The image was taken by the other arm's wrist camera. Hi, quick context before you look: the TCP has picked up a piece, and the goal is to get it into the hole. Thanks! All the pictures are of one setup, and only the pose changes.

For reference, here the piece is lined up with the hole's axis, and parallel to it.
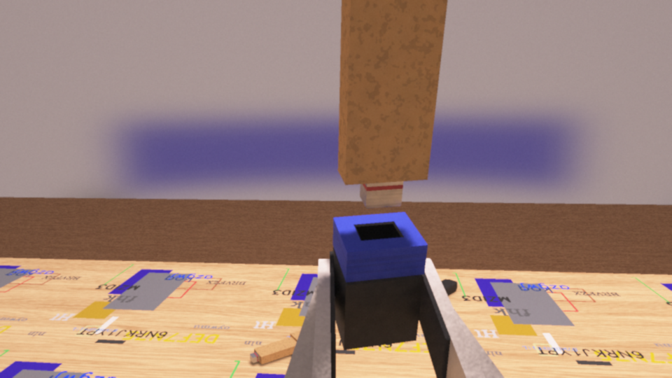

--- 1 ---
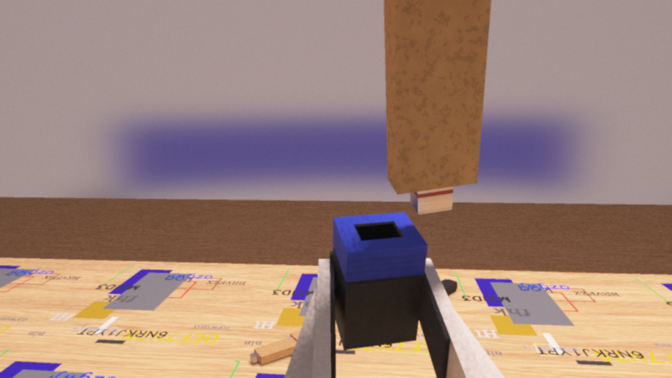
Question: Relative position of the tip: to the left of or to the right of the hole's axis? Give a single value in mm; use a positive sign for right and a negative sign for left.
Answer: 9.7
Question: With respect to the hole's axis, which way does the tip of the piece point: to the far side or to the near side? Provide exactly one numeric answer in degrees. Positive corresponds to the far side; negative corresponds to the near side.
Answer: 3
